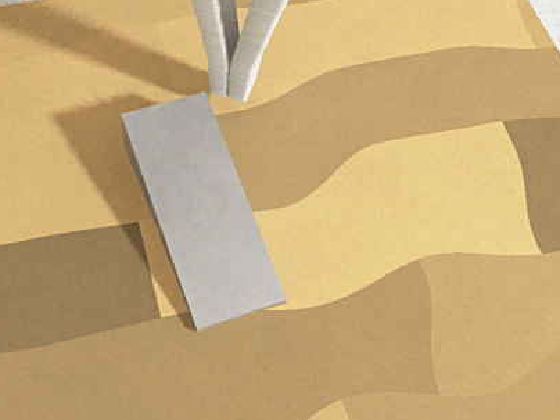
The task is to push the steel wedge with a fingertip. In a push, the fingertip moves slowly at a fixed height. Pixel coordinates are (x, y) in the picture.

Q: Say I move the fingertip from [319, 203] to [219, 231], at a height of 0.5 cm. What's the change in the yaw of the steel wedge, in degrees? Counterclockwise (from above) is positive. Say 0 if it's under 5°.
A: -27
